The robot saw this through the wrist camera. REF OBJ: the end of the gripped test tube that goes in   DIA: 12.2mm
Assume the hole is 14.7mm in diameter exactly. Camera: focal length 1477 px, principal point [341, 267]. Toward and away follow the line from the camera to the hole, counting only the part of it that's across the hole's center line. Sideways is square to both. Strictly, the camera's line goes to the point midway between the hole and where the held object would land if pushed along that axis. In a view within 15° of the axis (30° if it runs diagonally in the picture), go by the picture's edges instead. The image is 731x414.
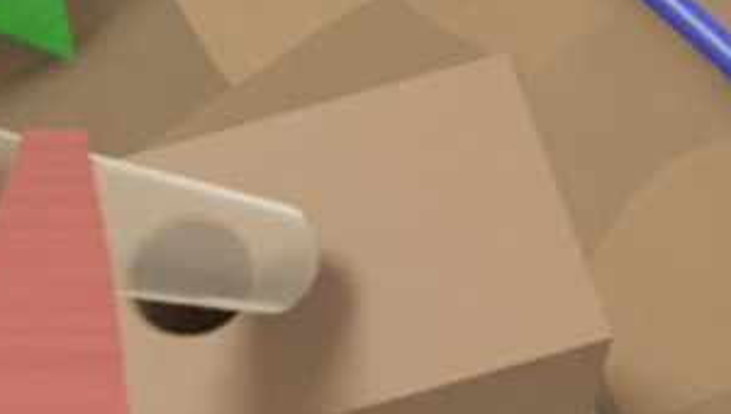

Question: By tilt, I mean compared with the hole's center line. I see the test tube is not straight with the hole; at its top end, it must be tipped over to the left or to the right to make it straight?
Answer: It must be tipped to the right.
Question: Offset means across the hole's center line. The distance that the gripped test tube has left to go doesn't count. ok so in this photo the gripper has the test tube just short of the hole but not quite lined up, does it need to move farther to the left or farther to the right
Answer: farther to the left
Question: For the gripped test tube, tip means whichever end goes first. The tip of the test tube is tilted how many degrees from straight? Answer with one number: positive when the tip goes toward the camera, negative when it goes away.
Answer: -8°
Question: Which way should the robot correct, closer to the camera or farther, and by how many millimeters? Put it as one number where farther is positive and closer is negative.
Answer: +4.9 mm
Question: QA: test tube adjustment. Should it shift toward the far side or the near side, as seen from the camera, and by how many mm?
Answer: Far side, 4.9 mm
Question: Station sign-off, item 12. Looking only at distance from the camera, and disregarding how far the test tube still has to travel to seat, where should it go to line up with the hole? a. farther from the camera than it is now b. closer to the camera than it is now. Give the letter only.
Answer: a
